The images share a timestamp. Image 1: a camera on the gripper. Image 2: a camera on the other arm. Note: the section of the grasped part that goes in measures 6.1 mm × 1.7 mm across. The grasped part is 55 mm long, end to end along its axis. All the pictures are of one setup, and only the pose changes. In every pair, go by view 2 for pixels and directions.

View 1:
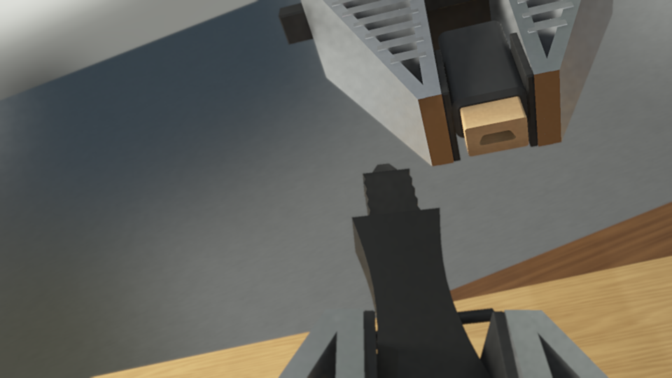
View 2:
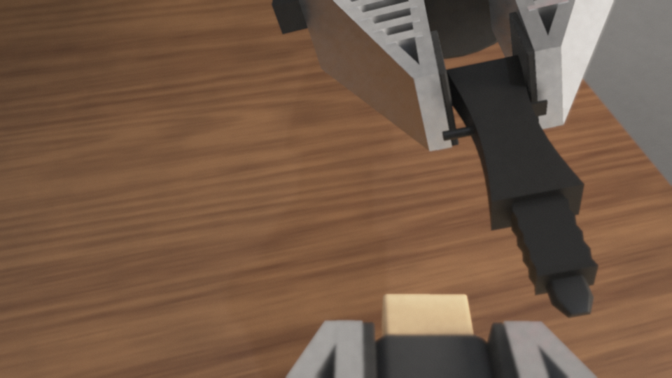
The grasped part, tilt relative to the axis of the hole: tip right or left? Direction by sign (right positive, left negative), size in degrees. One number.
4
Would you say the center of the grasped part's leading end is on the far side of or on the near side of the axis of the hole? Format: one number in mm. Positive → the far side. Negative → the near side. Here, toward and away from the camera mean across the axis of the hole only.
7.8
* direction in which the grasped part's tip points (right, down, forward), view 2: [0.09, 0.74, -0.67]

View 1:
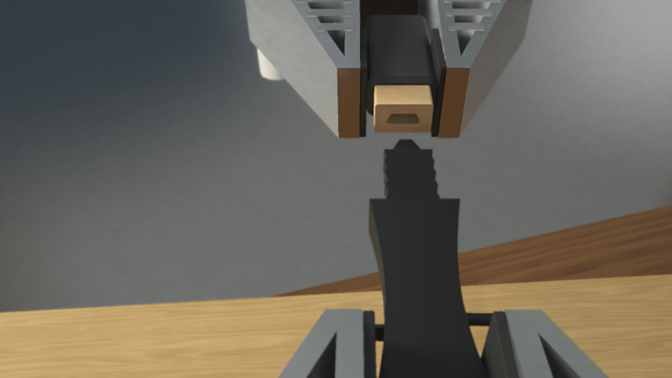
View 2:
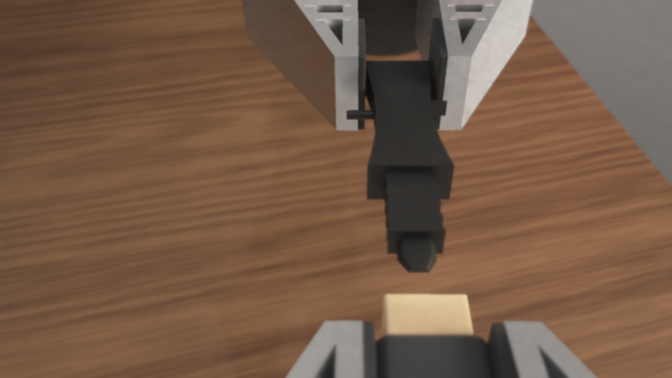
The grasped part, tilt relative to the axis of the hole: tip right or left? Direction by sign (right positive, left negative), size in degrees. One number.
0
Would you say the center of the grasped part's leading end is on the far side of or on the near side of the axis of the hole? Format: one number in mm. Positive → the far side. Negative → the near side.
0.0
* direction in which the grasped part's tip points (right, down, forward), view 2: [-0.01, 0.67, -0.74]

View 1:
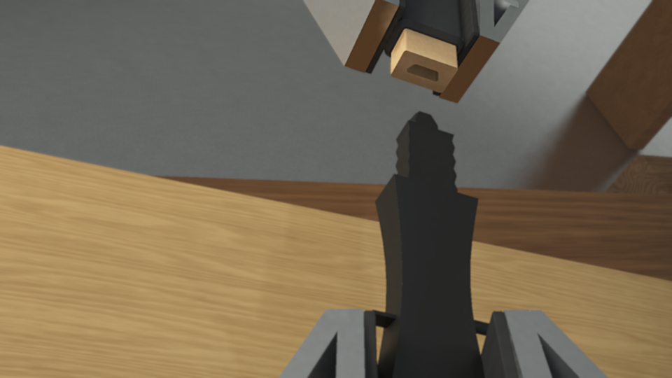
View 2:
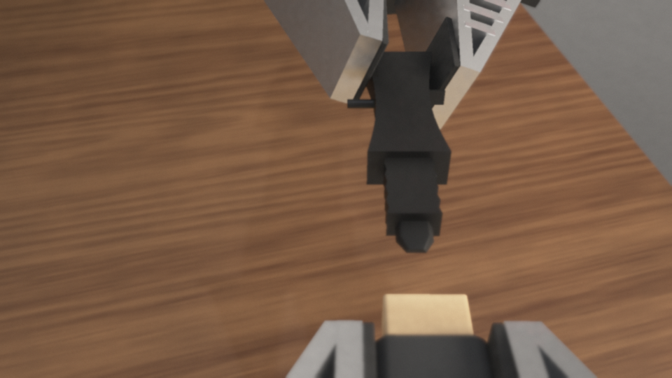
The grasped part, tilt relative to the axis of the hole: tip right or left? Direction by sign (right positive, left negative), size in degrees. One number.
0
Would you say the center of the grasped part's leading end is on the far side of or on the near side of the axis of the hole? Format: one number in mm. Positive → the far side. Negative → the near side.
0.3
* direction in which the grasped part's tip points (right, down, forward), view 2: [-0.01, 0.67, -0.74]

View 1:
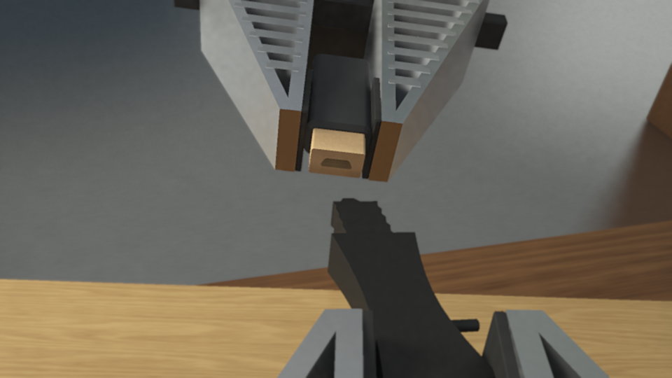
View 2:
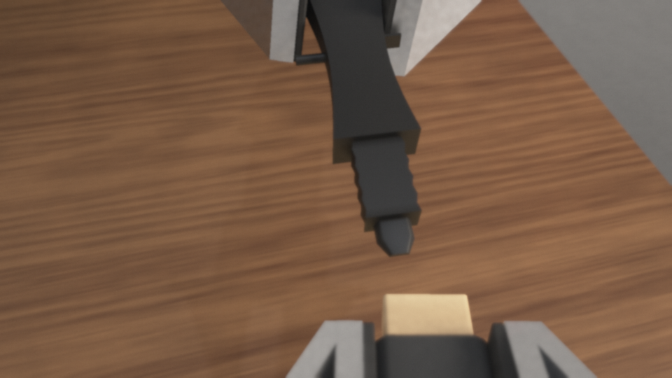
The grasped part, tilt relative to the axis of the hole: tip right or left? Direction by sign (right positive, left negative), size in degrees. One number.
7
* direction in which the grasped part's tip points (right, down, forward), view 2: [0.16, 0.87, -0.47]

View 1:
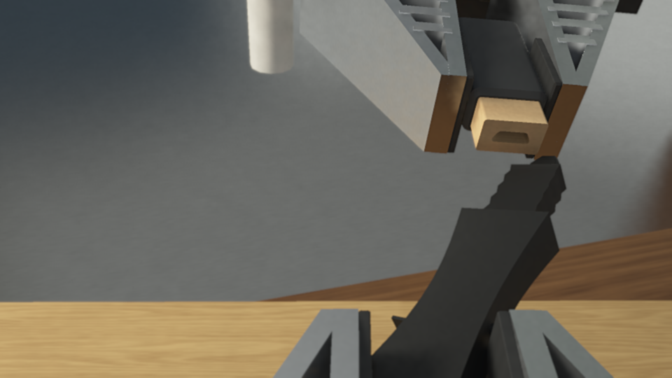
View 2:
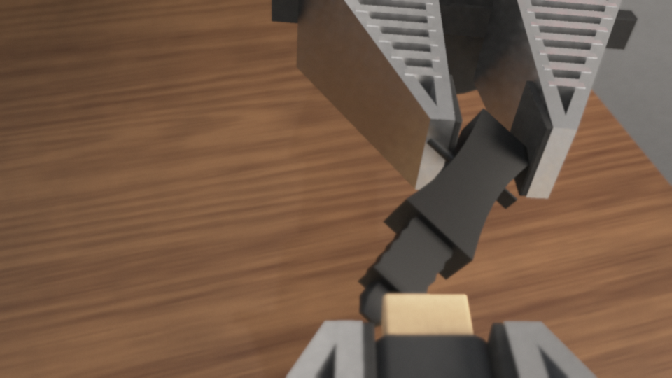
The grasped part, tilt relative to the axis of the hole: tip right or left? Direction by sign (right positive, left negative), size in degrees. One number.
-30
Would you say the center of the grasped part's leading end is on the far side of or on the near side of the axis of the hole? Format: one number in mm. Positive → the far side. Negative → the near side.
2.6
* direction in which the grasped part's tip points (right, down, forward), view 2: [-0.52, 0.52, -0.68]

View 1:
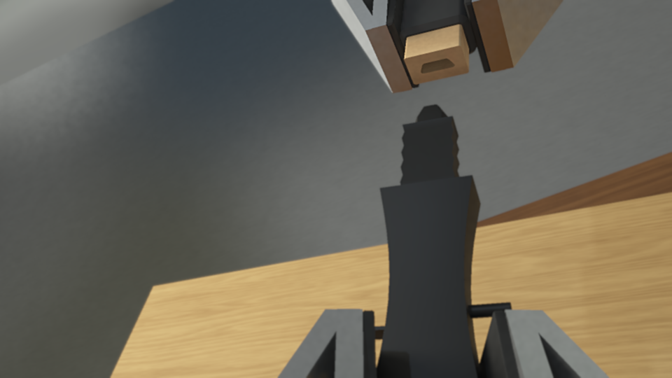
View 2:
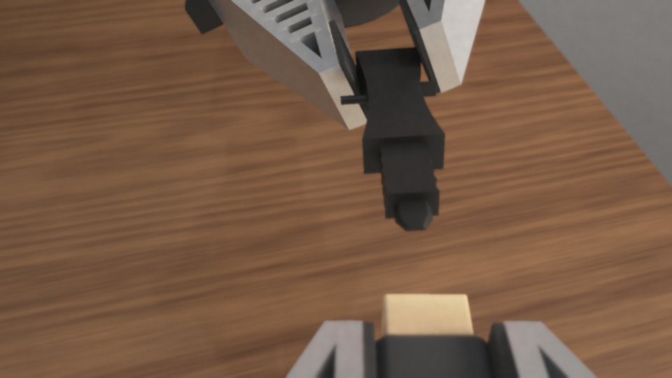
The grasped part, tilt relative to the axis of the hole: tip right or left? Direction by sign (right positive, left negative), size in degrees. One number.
2
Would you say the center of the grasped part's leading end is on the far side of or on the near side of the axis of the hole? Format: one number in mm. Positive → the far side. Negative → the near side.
-2.0
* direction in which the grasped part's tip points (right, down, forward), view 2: [0.02, 0.63, -0.78]
